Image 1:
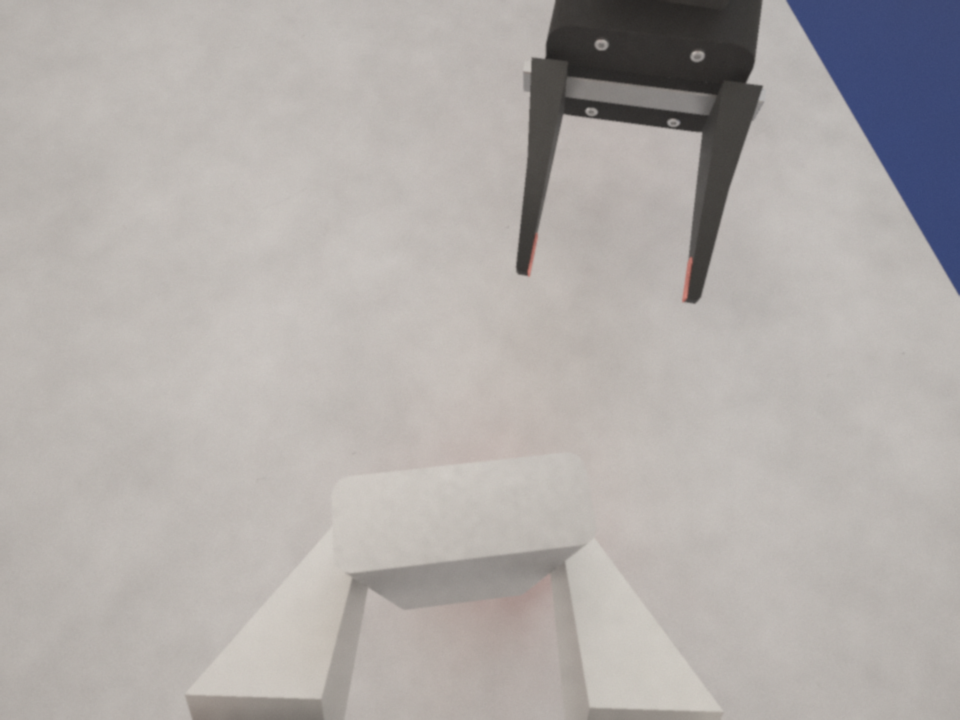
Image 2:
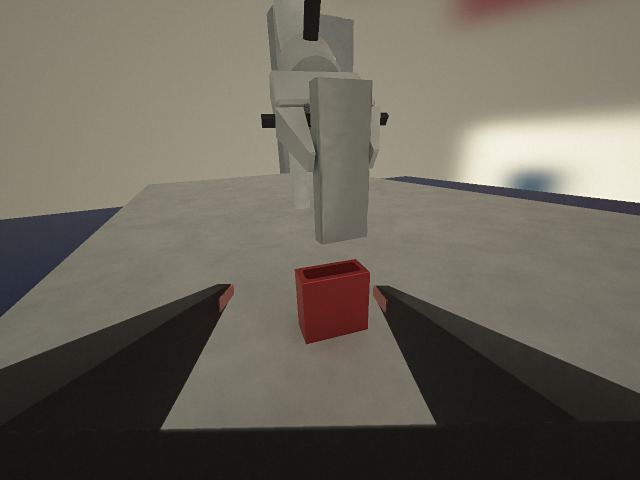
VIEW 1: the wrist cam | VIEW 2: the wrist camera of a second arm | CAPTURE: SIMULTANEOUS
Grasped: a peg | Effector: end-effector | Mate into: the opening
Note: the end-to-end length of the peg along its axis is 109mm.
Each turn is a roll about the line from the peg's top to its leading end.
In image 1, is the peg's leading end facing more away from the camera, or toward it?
away
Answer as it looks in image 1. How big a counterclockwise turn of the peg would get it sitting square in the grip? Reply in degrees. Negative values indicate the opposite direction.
-9
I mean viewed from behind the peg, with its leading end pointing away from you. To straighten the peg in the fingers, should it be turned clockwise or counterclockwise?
clockwise
